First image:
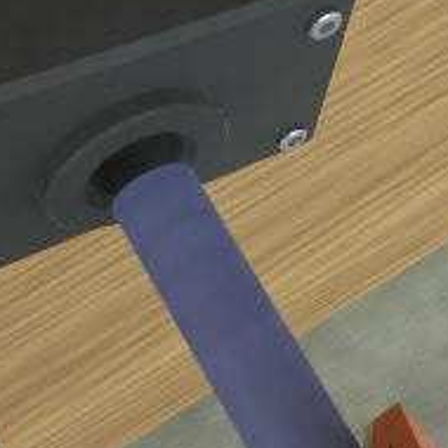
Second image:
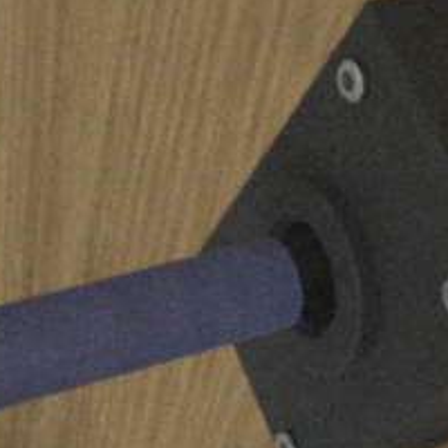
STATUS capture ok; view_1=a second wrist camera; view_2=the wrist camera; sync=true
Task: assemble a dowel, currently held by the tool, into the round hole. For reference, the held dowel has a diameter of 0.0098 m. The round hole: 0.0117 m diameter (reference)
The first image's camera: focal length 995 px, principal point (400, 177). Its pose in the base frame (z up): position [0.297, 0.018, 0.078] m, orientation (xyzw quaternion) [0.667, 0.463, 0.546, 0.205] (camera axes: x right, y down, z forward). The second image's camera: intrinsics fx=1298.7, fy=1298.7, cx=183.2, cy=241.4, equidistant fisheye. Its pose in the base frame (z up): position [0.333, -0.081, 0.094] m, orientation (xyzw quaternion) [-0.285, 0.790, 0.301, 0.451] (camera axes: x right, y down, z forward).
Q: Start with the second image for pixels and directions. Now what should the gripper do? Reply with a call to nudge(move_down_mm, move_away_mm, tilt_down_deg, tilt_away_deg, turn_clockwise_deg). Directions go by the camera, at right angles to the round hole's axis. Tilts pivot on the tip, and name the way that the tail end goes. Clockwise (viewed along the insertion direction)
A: nudge(0.0, 0.0, 0, 0, 0)
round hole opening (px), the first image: (141, 171)
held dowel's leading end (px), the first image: (152, 191)
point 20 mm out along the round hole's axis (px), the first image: (227, 318)
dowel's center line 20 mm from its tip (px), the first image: (240, 340)
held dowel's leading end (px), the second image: (277, 282)
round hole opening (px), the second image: (300, 276)
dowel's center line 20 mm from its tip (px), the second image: (105, 328)
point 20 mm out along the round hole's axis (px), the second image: (131, 322)
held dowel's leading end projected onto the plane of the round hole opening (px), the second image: (300, 276)
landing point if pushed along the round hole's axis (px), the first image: (141, 171)
